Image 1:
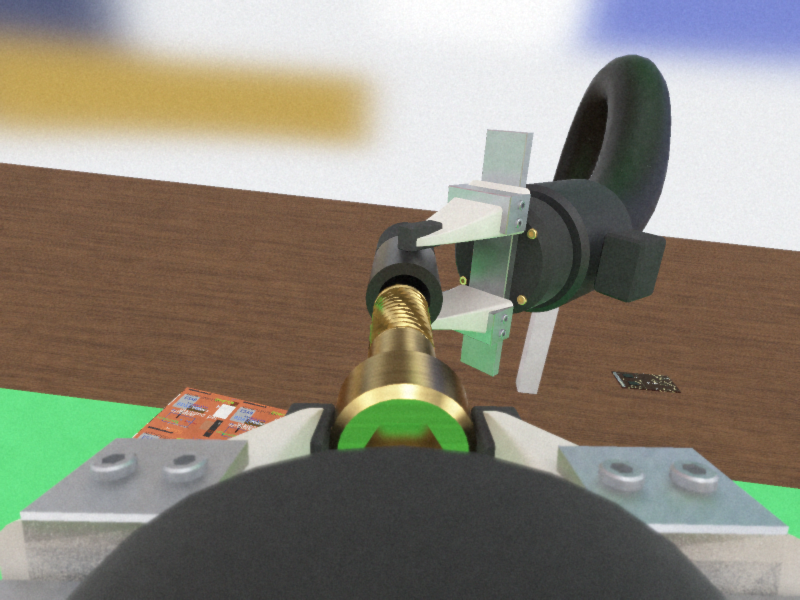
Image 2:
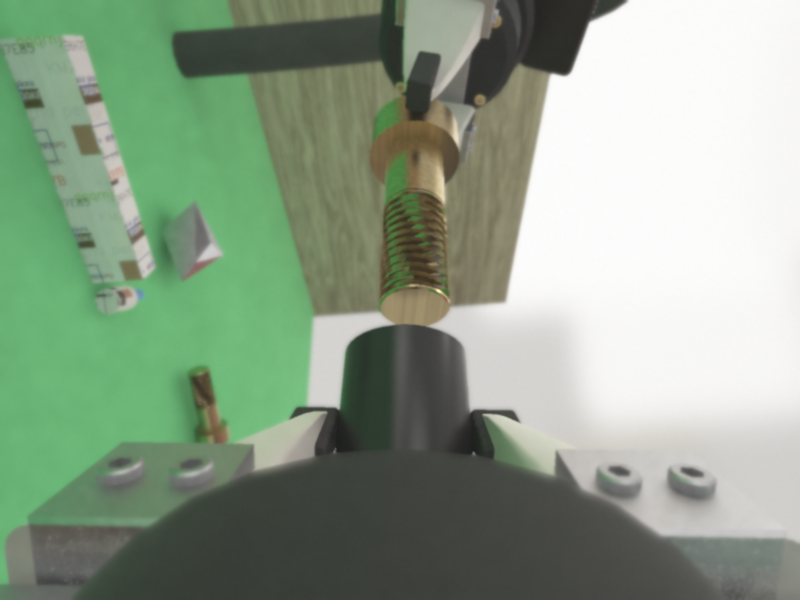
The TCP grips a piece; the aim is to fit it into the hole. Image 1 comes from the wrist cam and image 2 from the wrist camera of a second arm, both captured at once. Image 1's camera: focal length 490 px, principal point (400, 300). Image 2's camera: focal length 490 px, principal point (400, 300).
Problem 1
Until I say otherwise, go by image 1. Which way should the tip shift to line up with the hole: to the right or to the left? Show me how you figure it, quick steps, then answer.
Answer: Tip at (400, 309), hole at (404, 299)
Gap along the axis ≈ 15.8 mm
Pushed straight in, it lands at (401, 294)
Its miss has a component of 3.0 px to the left
Scale that way ≈ 2.58 px/mm
Offset = 3.0 / 2.58 = 1.2 mm
Answer: right
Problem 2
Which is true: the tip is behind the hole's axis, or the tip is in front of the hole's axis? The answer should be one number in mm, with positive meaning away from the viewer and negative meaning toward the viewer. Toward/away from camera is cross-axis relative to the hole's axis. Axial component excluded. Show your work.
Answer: Image 1: tip at (400, 309), hole at (404, 299)
Image 2: tip at (414, 309), hole at (405, 358)
Let g be the gap along the axis, d the offset away from image 1's camera, and s the offset to the right in image 1
s ≈ -1.2 mm
In image 1 it looks 3.5 mm out along the axis: 0.36 g + 0.93 d + 0.01 s = 3.5
In image 2 it looks 13.1 mm out along the axis: 0.86 g + 0.02 d + 0.5 s = 13.1
Solving: g = 16.0 mm, d = -2.4 mm
Answer: -2.4
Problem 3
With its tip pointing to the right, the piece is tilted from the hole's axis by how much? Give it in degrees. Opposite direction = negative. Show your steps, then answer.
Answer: Tip at (400, 309)
50 mm back along its center line: (401, 381)
If it were straight, that would be at (398, 381)
The difference has a component of 3.8 px to the right
At about 3.83 px/mm, that's 3.8 / 3.83 = 1.0 mm
Its tail end leans asin(1.0 / 50) = 1° that way, so its tip points to the left
Answer: -1
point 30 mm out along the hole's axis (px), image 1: (403, 332)
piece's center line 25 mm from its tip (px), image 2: (414, 240)
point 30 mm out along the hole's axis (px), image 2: (406, 266)
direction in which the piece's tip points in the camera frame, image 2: [-0.02, 0.81, -0.58]
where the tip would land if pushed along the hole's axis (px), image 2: (414, 360)
